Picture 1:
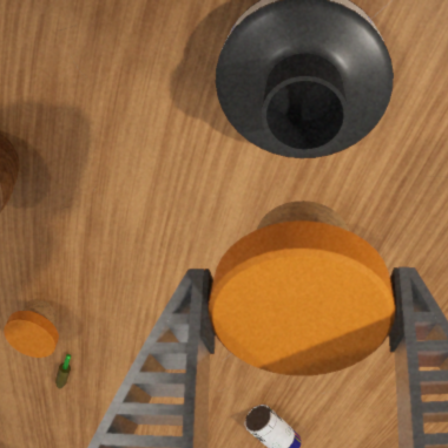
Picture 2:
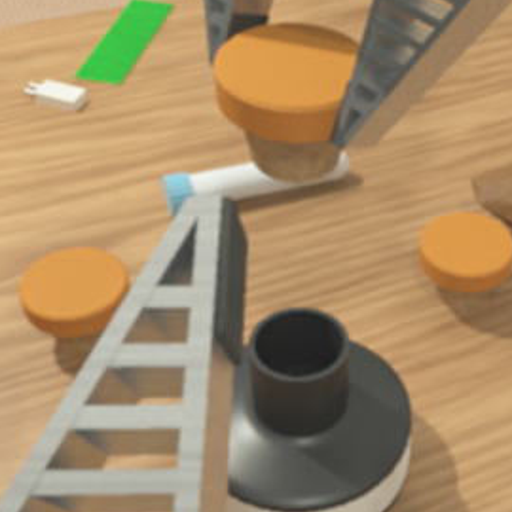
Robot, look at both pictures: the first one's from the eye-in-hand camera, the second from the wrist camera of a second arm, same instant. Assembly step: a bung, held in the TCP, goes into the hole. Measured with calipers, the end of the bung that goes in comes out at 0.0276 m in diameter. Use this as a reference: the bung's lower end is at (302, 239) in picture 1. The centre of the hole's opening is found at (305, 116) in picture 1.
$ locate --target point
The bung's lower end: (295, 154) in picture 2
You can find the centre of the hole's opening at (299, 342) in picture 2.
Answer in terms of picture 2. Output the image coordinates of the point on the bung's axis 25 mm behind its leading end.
(295, 72)

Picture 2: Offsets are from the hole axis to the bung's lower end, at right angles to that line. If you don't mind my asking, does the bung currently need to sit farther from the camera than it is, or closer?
farther

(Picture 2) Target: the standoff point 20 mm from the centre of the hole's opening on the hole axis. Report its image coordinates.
(297, 297)

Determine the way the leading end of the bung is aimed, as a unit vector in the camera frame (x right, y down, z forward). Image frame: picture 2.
[-0.10, 0.71, 0.70]

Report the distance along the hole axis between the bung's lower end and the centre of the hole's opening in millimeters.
73.8 mm

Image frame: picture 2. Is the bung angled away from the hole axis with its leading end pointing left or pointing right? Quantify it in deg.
left, 1°

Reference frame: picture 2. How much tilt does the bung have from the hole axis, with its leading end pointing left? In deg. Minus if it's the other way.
1

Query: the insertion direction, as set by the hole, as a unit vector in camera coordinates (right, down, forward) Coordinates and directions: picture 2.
[-0.08, 0.71, 0.70]

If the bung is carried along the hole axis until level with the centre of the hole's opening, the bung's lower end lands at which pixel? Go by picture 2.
(301, 345)

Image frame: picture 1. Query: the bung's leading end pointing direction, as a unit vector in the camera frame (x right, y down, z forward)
[-0.01, -0.74, 0.68]

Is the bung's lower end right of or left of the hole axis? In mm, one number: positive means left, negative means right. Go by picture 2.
-0.6

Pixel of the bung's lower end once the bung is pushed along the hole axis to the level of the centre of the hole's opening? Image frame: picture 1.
(301, 115)

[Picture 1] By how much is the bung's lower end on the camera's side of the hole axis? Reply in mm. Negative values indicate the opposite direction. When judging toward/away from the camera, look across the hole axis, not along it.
0.2

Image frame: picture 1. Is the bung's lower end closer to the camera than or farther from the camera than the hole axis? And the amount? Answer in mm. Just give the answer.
closer, 0.2 mm
